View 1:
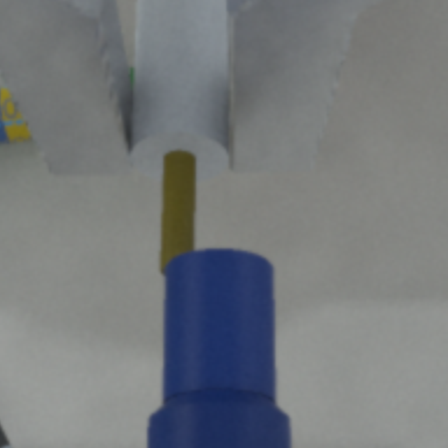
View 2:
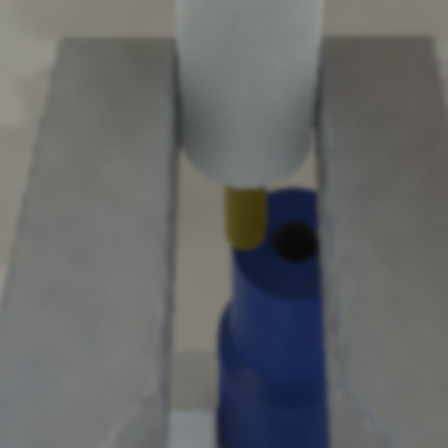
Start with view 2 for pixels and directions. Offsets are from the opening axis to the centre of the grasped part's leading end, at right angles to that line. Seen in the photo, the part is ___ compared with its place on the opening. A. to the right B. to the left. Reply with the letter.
B
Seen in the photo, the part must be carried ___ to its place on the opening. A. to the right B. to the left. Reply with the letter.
A
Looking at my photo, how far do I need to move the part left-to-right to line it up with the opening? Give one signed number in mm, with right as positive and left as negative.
+4.8 mm
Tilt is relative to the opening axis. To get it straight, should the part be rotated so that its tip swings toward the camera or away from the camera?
Away from the camera
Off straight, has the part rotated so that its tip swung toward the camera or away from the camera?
Toward the camera
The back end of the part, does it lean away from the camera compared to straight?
Yes
